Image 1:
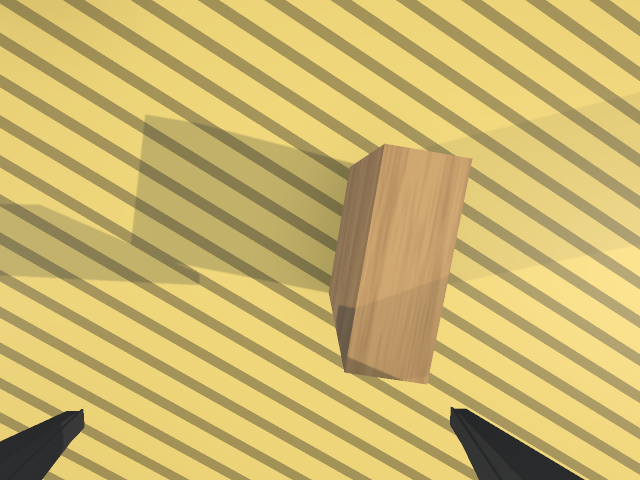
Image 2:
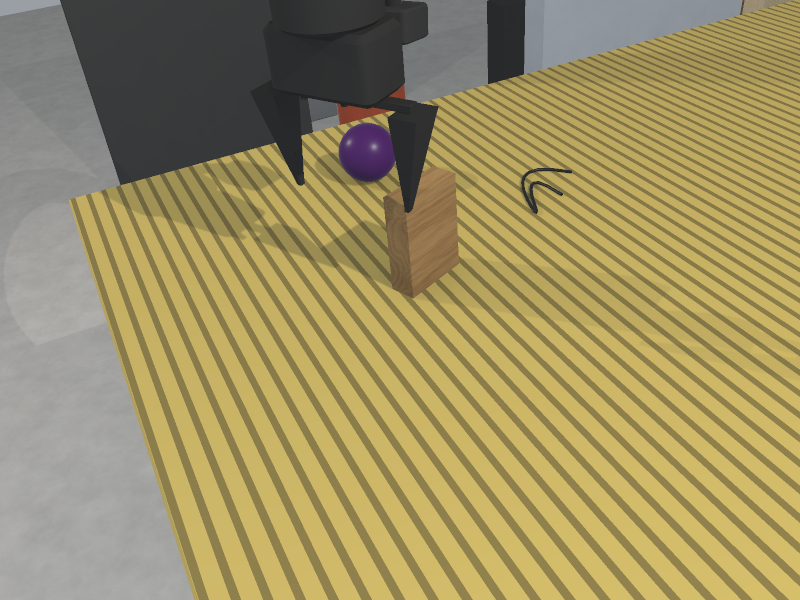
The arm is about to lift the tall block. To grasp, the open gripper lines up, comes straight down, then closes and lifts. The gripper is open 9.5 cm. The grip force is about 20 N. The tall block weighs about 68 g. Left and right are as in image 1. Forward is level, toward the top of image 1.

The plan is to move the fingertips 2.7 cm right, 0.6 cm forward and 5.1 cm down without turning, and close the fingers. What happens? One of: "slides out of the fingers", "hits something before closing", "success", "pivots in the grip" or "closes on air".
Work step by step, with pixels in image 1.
Open fingertips: (227, 329) and (473, 329)
Their height above the table: 3.6 cm
Way in: clear.
The fingers overlap it by 4.9 cm from their tips.
Width at the pads: 2.2 cm
Once gripped, the pads press on it about 5° from head-on.
Weight: about 68 g
Center of mass: (378, 246), 3.1 cm horizontally from the middle of where it's gripped
The pads can hold that.
Answer: success

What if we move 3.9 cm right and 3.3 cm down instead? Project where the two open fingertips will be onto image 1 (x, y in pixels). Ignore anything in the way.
(253, 362) and (526, 361)

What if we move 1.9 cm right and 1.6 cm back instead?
(163, 473) and (519, 469)

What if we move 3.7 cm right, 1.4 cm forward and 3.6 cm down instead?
(250, 321) and (520, 321)
